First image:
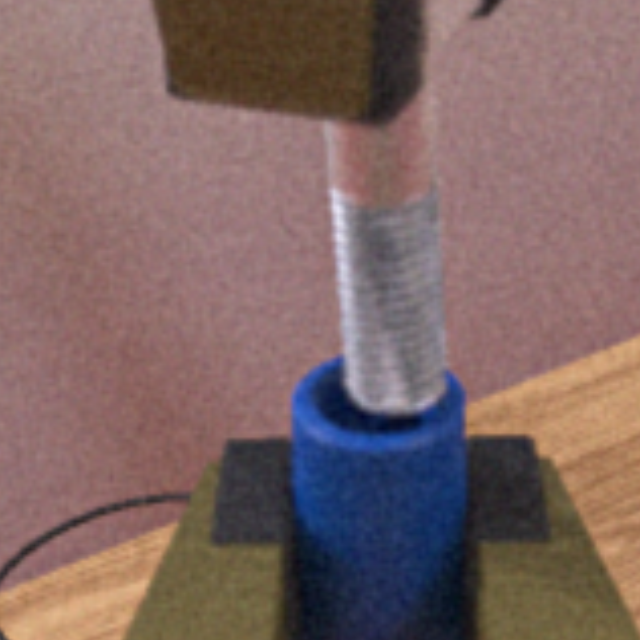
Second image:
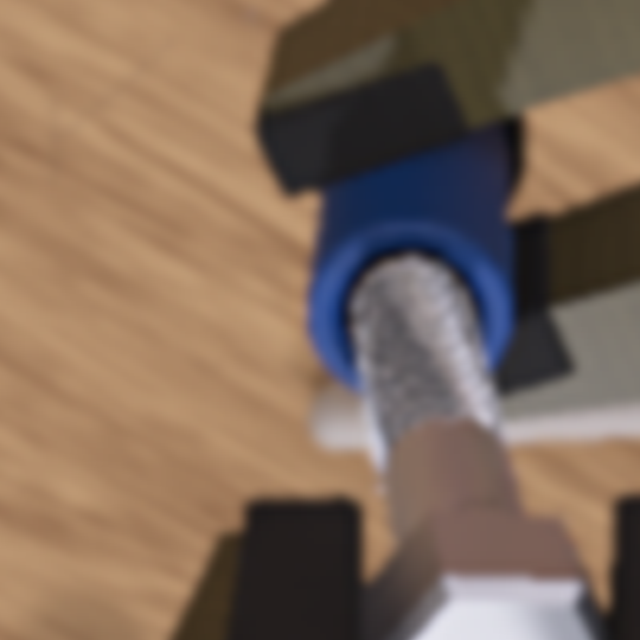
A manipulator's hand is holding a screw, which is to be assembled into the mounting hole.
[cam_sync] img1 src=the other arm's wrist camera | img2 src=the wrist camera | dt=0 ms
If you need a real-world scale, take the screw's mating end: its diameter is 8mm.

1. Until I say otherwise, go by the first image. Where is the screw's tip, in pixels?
(397, 382)
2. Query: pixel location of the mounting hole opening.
(378, 395)
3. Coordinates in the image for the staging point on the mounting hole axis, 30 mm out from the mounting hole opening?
(375, 44)
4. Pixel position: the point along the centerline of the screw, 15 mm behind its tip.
(387, 227)
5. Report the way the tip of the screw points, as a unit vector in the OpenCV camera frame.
[0.06, 0.85, 0.52]
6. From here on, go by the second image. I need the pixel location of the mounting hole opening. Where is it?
(408, 318)
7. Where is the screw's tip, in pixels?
(409, 308)
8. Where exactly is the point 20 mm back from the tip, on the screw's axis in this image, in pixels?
(447, 476)
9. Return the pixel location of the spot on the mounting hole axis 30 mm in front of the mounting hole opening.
(395, 589)
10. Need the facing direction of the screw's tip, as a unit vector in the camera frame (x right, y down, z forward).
[-0.13, -0.36, 0.93]
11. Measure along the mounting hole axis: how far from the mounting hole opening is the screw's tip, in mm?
2 mm
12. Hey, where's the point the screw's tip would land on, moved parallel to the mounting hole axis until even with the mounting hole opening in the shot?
(409, 297)
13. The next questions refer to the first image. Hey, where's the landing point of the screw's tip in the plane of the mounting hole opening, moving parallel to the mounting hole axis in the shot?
(397, 399)
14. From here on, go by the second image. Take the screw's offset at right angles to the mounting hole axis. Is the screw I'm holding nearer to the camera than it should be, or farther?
It's nearer than it should be.
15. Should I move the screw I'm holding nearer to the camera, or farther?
I should move it farther.
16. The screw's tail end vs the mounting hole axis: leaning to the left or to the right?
Right
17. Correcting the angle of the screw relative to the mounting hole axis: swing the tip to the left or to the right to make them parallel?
Right
